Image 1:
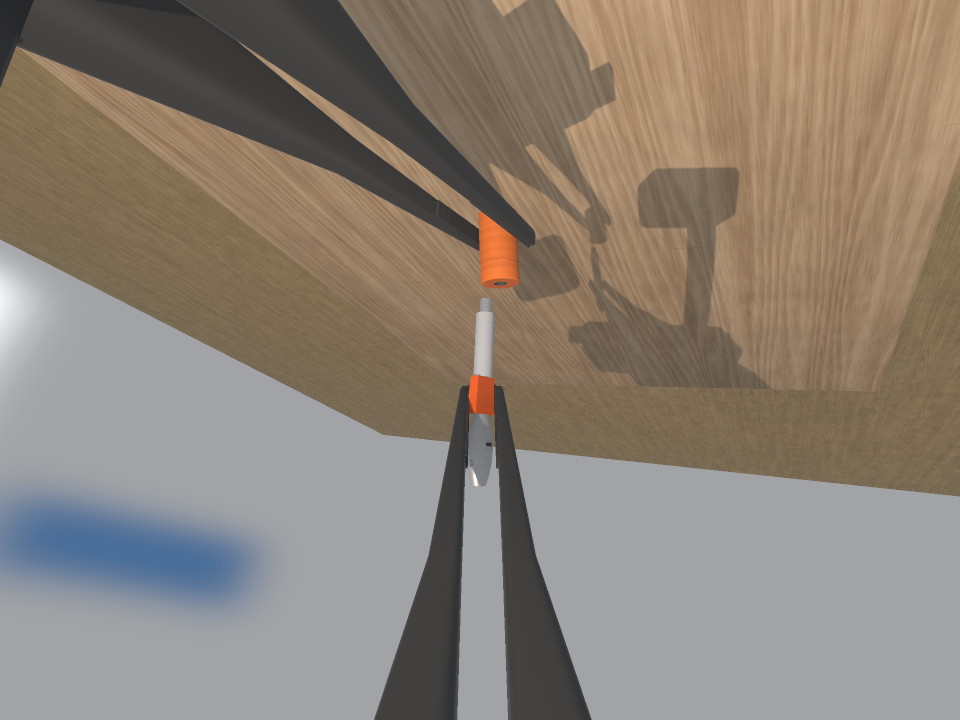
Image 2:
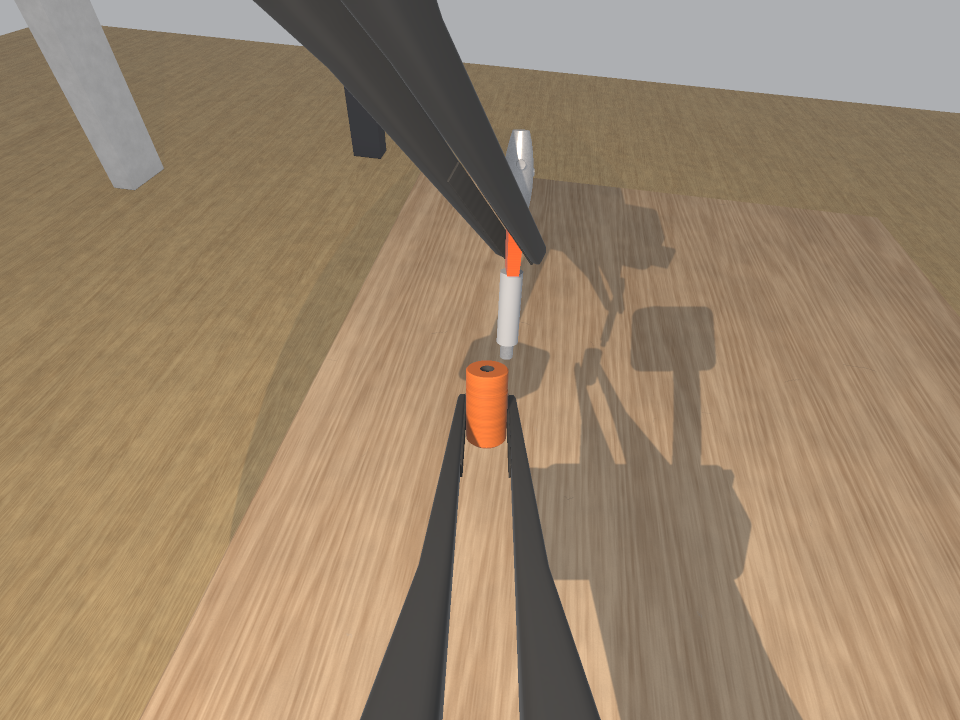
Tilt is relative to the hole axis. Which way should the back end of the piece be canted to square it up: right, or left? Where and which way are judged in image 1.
It should be canted right.

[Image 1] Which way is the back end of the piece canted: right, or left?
It's canted left.

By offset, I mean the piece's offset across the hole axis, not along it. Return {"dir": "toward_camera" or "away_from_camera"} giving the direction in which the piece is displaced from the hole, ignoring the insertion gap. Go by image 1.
{"dir": "away_from_camera"}

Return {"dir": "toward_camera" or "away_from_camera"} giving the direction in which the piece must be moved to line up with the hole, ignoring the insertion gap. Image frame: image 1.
{"dir": "toward_camera"}

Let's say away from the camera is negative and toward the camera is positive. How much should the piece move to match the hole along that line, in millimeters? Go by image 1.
+2.4 mm

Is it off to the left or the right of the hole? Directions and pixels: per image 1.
left

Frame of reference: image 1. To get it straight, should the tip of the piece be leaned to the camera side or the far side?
Lean it 3° to the camera side.

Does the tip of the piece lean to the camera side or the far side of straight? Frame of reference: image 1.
It leans to the far side, by 3°.

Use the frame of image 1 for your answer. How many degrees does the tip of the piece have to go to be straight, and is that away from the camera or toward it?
3°, toward the camera
